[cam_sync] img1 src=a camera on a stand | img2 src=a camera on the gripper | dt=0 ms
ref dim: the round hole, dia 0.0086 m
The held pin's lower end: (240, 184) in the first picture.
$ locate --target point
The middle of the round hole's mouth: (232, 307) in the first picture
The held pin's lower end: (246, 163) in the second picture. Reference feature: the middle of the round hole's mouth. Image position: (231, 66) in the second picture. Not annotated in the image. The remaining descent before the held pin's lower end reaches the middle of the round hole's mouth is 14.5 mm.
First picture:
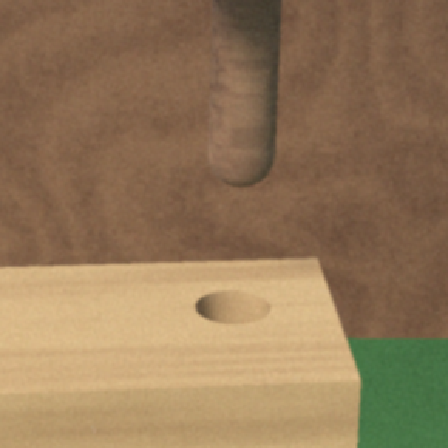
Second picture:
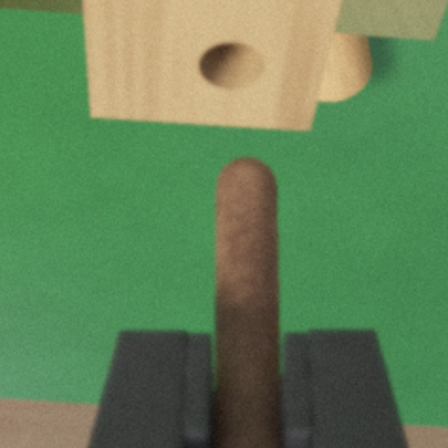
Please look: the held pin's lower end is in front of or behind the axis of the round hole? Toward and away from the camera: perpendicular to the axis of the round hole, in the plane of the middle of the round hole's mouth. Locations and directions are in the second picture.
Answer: behind
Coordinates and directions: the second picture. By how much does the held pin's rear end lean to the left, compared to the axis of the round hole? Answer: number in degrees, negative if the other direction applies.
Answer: 0.0
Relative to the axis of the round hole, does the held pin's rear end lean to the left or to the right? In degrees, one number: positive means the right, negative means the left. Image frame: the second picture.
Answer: 0.0
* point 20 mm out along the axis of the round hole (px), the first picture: (238, 146)
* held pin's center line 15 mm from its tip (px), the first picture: (245, 60)
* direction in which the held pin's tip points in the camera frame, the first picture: [-0.06, 0.91, 0.40]
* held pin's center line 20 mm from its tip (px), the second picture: (247, 305)
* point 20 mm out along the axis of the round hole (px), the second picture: (231, 196)
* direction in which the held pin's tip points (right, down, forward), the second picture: [-0.01, -0.92, 0.39]
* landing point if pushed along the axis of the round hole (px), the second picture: (246, 71)
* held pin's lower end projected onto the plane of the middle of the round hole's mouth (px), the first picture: (236, 299)
